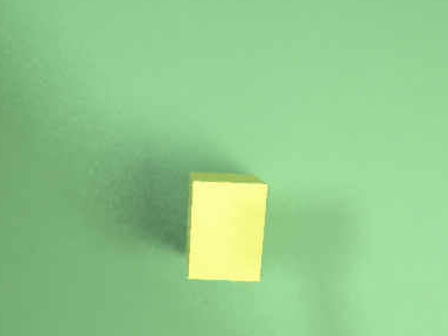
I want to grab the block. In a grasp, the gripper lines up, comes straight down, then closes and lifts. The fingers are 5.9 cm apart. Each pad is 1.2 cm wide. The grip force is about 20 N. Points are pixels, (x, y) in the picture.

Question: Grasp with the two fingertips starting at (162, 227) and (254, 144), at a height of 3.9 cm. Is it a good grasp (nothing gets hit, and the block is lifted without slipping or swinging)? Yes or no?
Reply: No
